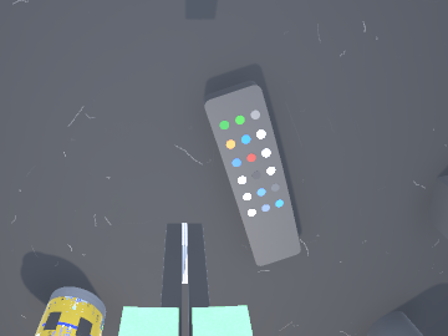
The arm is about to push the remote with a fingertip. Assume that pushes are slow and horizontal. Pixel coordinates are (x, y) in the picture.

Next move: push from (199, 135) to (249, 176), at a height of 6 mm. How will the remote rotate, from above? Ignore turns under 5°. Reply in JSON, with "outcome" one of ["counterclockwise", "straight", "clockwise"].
{"outcome": "clockwise"}
